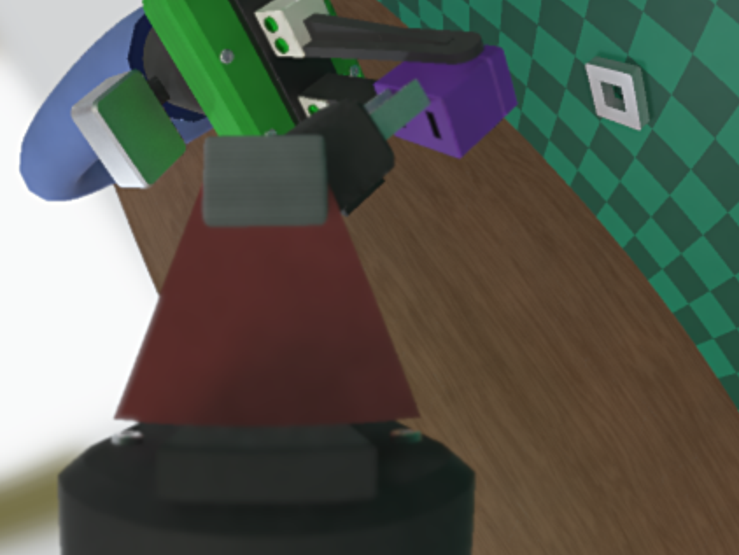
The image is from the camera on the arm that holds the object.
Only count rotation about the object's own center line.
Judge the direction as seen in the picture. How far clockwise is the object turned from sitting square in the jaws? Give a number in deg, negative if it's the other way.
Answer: +24.3
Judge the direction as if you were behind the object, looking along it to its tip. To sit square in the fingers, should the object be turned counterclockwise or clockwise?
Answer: counterclockwise
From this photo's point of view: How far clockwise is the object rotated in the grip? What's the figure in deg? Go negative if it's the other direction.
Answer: +24.3
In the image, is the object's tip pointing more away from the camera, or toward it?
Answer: away
